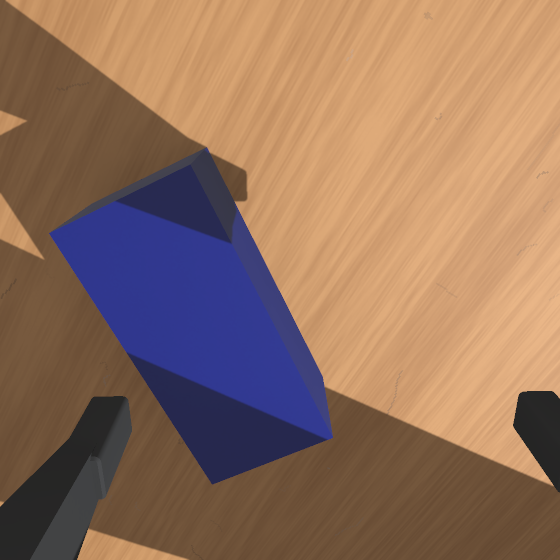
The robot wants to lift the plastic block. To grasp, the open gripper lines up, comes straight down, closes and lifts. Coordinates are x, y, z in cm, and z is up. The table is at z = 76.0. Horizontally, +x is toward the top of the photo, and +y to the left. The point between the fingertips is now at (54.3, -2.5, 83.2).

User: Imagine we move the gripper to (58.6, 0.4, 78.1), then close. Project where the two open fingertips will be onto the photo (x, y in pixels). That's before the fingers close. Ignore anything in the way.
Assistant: (53, 166) and (352, 164)

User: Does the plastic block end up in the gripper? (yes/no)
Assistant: no
